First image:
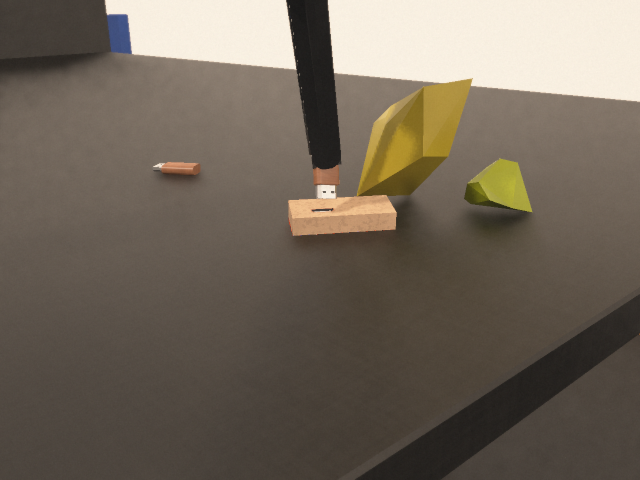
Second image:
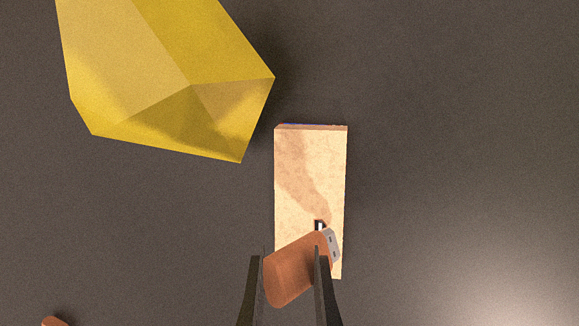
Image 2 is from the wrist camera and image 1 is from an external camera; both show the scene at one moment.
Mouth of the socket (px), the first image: (322, 210)
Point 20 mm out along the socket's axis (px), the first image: (322, 181)
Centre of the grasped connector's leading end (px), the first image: (327, 199)
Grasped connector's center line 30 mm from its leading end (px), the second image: (288, 272)
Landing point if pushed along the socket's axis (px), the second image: (334, 232)
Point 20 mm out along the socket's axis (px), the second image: (315, 257)
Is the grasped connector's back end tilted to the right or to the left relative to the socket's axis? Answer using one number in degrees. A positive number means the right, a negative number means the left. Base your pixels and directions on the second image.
-29
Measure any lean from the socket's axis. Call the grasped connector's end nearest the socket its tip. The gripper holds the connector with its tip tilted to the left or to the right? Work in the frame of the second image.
The tip is tilted to the right.
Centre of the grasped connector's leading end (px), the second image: (333, 243)
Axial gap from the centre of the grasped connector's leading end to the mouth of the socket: 10.5 mm
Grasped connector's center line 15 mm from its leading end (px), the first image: (326, 176)
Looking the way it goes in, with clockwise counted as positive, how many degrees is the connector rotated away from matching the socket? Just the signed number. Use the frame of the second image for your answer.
-20
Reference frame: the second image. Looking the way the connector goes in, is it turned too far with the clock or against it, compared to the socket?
Against it
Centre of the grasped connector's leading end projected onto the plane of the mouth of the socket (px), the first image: (327, 214)
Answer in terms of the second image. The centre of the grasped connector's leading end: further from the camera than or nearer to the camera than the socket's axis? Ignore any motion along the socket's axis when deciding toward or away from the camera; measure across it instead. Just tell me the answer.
Nearer
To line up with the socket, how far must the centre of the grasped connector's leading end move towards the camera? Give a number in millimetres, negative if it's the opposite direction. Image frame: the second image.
-2.6
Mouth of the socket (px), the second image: (319, 235)
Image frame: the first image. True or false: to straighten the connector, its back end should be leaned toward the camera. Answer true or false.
true
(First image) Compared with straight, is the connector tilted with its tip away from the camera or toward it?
It's tilted with its tip toward the camera.
